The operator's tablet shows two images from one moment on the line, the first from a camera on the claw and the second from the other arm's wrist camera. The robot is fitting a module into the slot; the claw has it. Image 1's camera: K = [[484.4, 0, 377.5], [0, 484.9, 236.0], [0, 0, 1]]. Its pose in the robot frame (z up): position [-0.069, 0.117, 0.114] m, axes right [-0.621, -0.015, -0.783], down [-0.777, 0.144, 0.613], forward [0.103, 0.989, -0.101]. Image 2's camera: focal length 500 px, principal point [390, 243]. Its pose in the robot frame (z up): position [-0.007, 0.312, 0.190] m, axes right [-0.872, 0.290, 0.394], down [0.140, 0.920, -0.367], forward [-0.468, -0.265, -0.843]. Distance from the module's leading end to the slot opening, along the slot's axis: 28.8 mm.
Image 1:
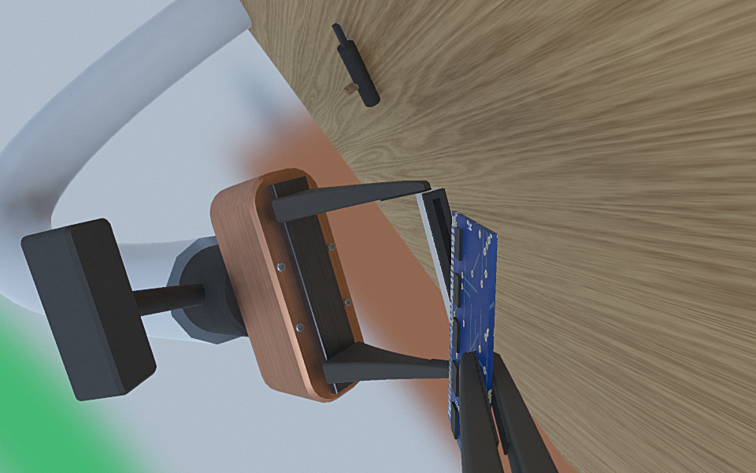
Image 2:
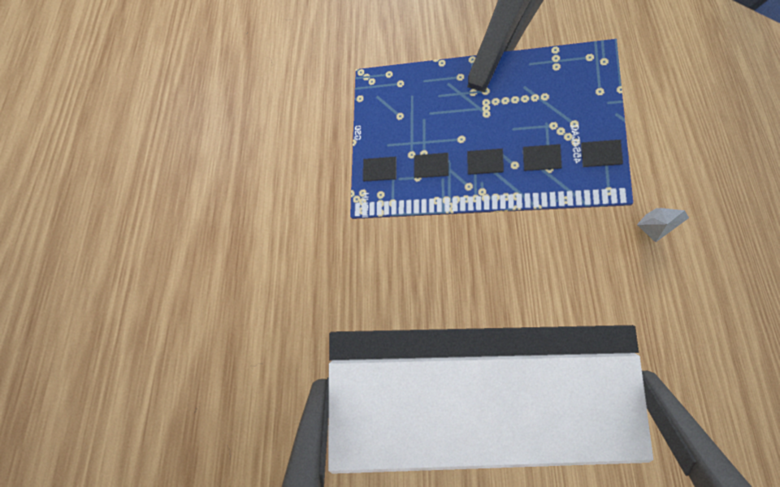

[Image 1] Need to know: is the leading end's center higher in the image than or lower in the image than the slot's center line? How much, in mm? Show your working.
Leading end at [452, 317], slot at [459, 287]
Gap along the axis ≈ 28.8 mm
Pushed straight in, it lands at [438, 295]
Its miss has a component of 7.4 px toward the bottom of the picture
Scale that way ≈ 2.52 px/mm
Offset = 7.4 / 2.52 = 2.9 mm
=> lower, 2.9 mm
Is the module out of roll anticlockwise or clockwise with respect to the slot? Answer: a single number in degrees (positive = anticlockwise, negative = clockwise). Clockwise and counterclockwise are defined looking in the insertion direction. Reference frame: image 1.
-15
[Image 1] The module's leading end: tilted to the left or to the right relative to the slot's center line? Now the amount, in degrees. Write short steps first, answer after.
Leading end at [452, 317]
30 mm back along its center line: [474, 354]
If it were straight, that would be at [472, 350]
The difference has a component of 1.7 px to the right
At about 3.72 px/mm, that's 1.7 / 3.72 = 0.5 mm
Its tail end leans asin(0.5 / 30) = 1° that way, so its leading end points to the left
=> left, 1 degree
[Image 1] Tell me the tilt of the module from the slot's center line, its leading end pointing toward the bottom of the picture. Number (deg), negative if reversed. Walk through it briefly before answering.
Leading end at [452, 317]
30 mm back along its center line: [474, 354]
If it were straight, that would be at [472, 350]
The difference has a component of 4.1 px toward the bottom of the picture
At about 3.6 px/mm, that's 4.1 / 3.6 = 1.1 mm
Its tail end leans asin(1.1 / 30) = 2° that way, so its leading end points toward the top of the picture
=> -2
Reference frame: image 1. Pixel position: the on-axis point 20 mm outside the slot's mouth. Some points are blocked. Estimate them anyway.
[470, 301]
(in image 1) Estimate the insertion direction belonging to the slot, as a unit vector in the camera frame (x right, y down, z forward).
[-0.03, -0.13, 0.99]
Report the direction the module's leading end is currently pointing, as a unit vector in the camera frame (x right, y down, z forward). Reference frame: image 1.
[-0.05, -0.17, 0.98]
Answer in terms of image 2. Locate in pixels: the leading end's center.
[483, 212]
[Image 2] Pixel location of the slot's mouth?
[480, 329]
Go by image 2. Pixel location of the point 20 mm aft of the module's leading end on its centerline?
[481, 139]
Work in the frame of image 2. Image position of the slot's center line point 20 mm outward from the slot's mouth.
[475, 253]
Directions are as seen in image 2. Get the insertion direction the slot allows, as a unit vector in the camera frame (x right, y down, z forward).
[0.02, 0.97, -0.23]
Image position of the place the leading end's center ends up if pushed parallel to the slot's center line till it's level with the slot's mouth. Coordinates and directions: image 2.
[491, 326]
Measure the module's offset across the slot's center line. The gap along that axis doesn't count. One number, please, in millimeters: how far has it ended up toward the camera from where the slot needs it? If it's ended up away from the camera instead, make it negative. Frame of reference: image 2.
+8.1 mm
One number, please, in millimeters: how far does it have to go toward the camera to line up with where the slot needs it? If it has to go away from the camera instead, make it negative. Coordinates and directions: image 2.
-8.1 mm
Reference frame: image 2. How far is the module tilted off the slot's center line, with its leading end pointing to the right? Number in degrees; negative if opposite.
-2
